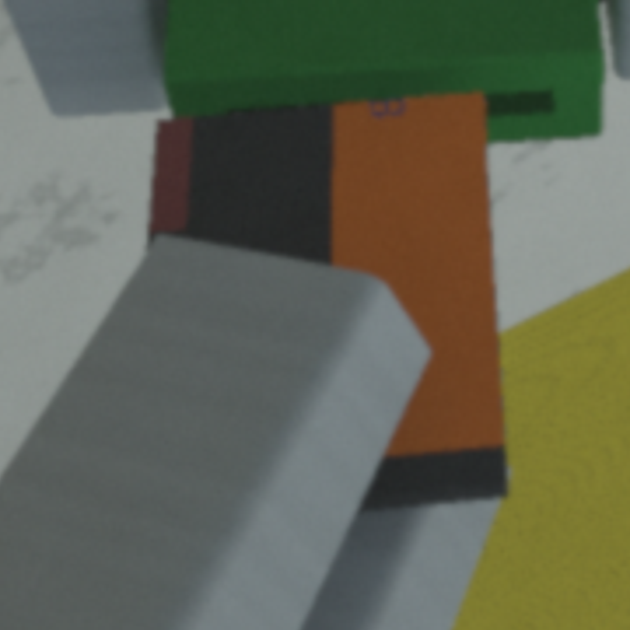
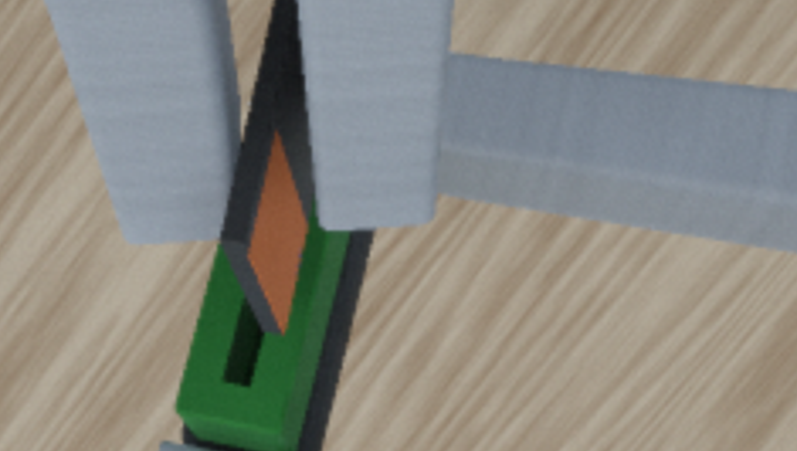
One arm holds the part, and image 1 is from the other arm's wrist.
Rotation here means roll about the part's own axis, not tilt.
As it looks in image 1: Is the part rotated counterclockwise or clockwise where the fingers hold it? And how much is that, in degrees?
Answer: Clockwise, 14.9 degrees
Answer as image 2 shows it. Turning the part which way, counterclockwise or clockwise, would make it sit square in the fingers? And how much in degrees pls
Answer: Counterclockwise, 14.9 degrees
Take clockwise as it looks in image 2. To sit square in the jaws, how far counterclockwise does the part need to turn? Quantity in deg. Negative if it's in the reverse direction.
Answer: 14.9
